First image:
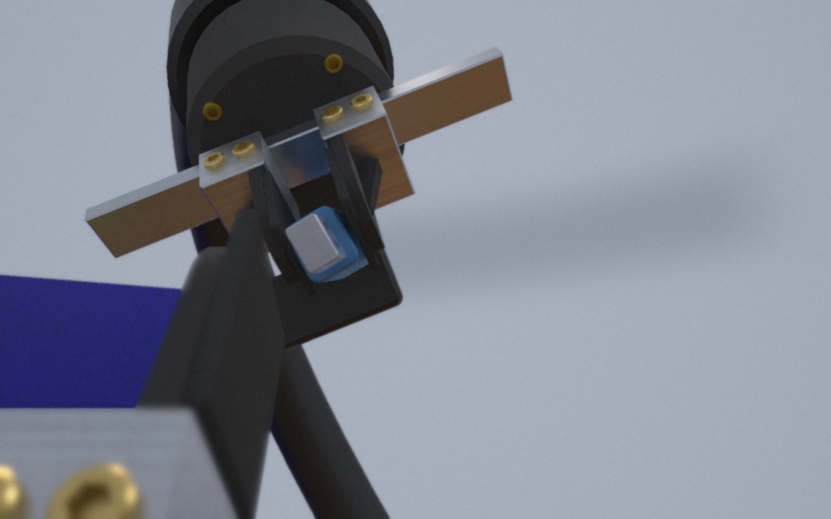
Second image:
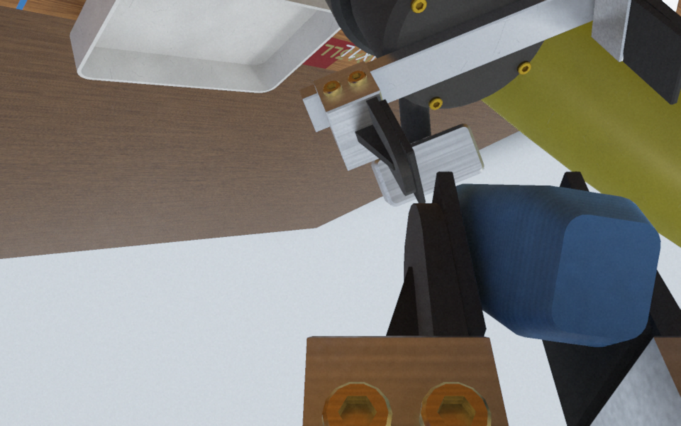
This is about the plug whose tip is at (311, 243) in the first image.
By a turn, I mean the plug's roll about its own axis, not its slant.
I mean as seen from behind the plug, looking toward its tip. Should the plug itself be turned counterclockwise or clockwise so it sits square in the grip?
Counterclockwise

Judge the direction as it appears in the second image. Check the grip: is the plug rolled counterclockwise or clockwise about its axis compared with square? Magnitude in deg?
Clockwise, 8.6°

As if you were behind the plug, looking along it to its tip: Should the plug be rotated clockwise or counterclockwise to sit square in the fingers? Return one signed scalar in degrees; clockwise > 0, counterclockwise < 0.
-8.6

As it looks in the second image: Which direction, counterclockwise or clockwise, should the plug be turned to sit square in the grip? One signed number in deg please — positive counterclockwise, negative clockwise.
+8.6
